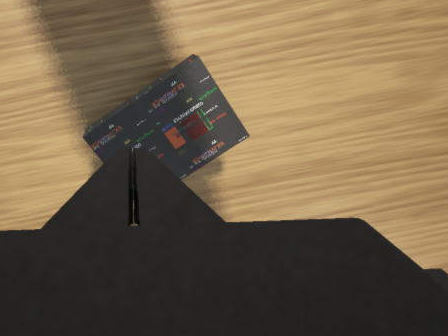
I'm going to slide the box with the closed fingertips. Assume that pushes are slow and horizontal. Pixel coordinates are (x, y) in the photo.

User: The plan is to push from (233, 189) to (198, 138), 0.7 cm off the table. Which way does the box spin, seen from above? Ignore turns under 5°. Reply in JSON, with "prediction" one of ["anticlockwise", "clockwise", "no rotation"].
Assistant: {"prediction": "anticlockwise"}
